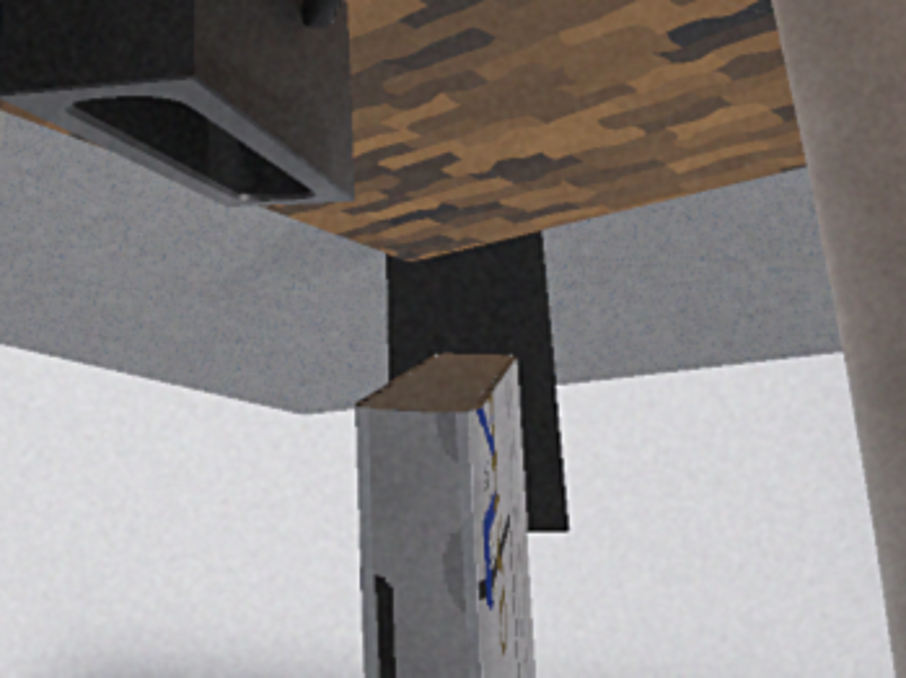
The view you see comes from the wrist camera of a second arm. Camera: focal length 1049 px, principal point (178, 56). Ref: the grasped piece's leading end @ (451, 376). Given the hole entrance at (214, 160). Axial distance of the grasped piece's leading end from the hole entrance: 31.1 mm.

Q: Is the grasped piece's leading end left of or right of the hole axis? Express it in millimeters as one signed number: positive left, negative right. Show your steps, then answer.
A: Leading end at (451, 376), hole at (214, 160)
Gap along the axis ≈ 31.1 mm
Pushed straight in, it lands at (437, 150)
Its miss has a component of 223.7 px right
Scale that way ≈ 6.81 px/mm
Offset = 223.7 / 6.81 = 32.8 mm
Answer: -32.8

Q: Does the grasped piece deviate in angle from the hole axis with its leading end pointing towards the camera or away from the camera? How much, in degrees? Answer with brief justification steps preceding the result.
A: If it were straight, the grasped piece would be seen about 90° from end-on
It's seen about 95° from end-on
Its rear end leans 95 - 90 = 5° away from the camera, so its leading end points towards the camera
Answer: 5° towards

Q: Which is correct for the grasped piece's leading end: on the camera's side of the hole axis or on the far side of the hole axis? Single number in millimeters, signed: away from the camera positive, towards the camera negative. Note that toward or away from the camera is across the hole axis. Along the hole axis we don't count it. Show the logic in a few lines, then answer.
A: Leading end at (451, 376), hole at (214, 160)
Gap along the axis ≈ 31.1 mm
Pushed straight in, it lands at (437, 150)
Its miss has a component of 6.5 px towards the camera
Scale that way ≈ 1.35 px/mm
Offset = 6.5 / 1.35 = 4.8 mm
Answer: -4.8

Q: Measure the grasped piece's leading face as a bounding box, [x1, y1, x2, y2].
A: [359, 354, 515, 412]
